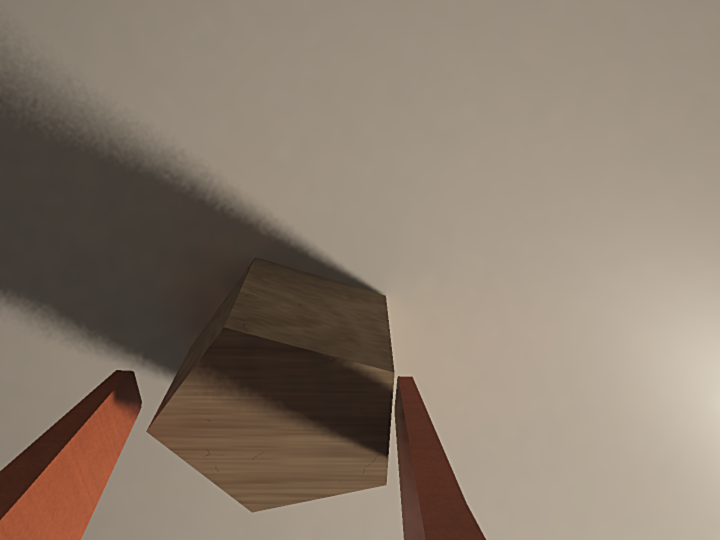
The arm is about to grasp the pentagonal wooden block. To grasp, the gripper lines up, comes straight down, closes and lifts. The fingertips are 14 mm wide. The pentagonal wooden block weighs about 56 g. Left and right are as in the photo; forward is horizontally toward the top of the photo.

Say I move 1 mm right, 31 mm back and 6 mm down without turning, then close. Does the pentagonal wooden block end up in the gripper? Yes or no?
No

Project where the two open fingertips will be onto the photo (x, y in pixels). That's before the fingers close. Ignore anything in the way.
[171, 446] and [393, 450]
